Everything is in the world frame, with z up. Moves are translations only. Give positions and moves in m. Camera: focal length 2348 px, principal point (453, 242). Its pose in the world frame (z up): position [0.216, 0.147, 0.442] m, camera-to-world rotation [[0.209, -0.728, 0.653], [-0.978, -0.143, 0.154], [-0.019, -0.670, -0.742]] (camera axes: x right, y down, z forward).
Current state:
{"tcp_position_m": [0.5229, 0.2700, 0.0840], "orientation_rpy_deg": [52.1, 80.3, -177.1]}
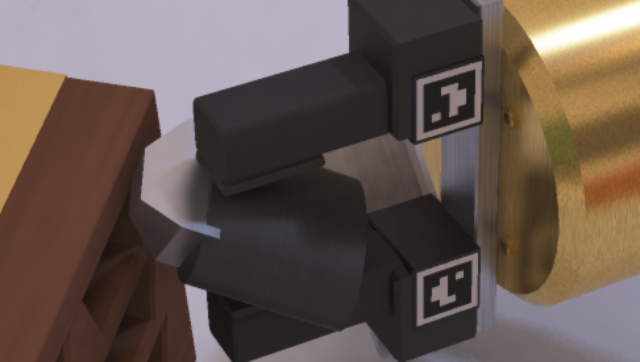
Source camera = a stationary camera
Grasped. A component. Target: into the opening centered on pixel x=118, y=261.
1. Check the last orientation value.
[52.1, 80.3, -177.1]
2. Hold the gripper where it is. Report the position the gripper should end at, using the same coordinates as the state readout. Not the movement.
[0.5229, 0.2700, 0.0840]
